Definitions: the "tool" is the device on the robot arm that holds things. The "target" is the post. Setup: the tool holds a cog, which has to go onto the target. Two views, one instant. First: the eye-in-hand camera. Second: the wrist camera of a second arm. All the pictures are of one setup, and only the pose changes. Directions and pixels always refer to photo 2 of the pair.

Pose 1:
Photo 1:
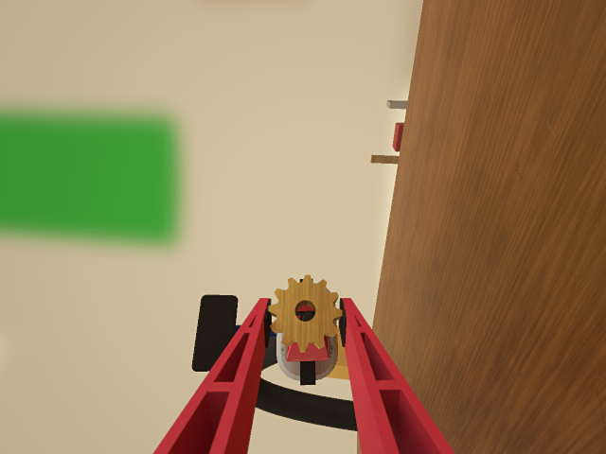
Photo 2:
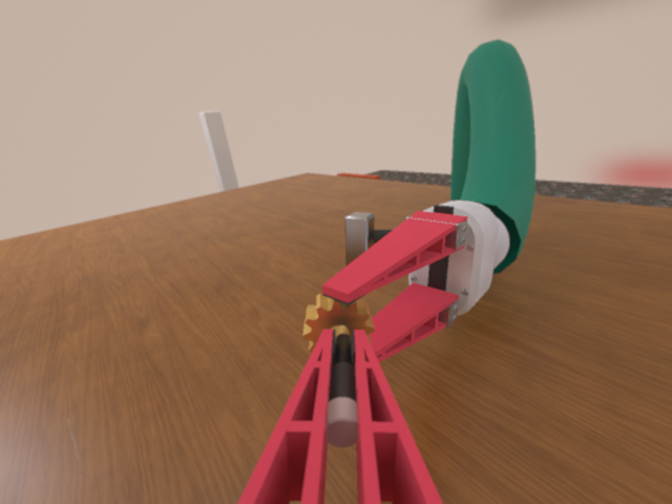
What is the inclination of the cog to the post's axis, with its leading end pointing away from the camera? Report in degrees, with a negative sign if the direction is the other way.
+1

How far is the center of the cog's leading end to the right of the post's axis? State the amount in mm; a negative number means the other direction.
-2.1

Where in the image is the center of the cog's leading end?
(339, 333)

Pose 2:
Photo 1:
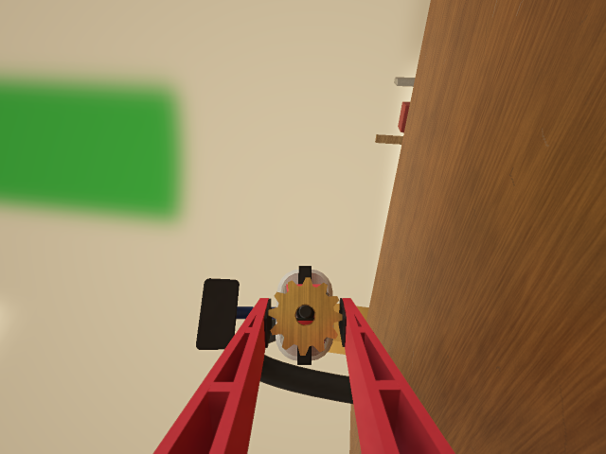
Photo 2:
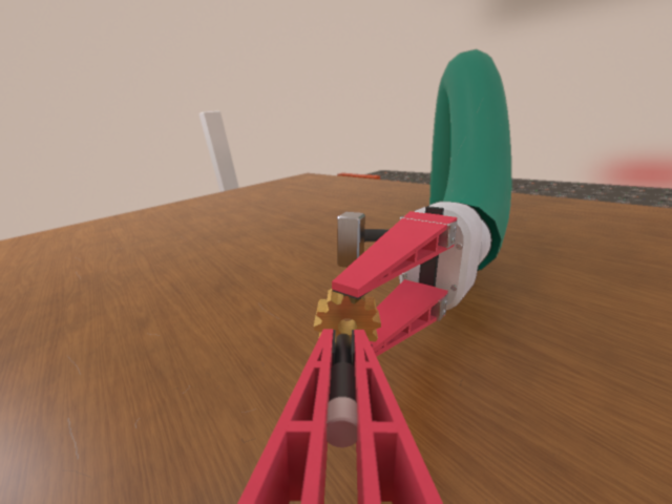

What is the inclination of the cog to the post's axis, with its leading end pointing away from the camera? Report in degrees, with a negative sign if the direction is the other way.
0

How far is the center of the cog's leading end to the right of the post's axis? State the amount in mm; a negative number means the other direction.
+1.8

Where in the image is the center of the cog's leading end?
(347, 326)
